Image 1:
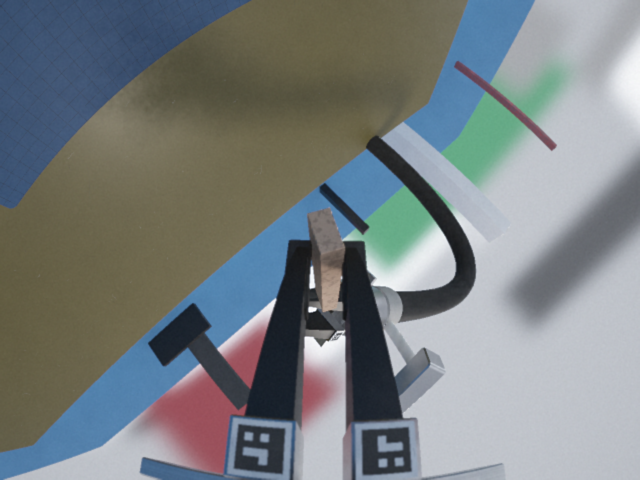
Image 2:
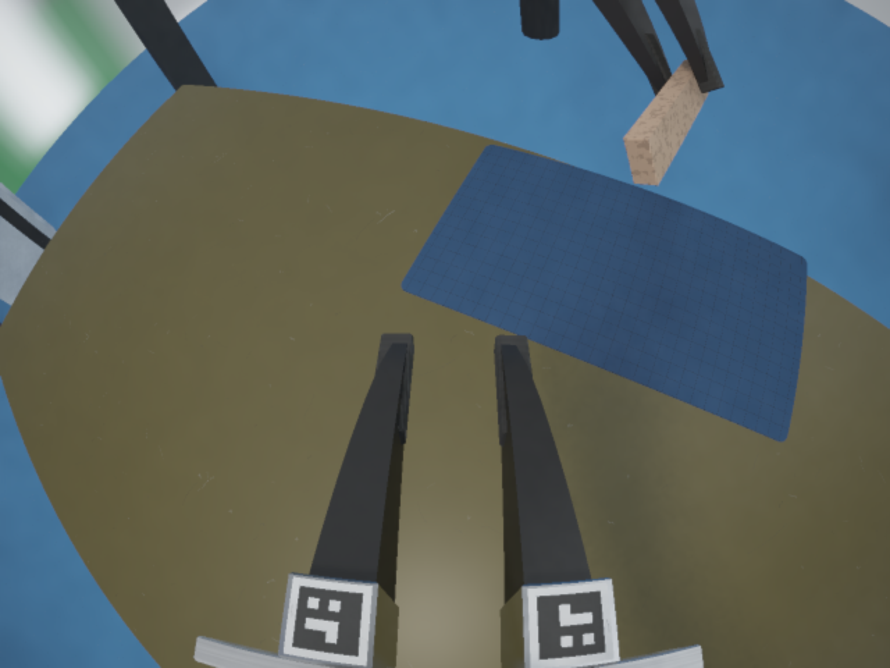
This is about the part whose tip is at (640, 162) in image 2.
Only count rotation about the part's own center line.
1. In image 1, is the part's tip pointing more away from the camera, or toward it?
away
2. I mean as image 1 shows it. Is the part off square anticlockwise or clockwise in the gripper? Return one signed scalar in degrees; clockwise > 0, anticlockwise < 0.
-18
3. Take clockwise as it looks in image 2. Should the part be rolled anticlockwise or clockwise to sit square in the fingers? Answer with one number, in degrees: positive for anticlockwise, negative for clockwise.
18
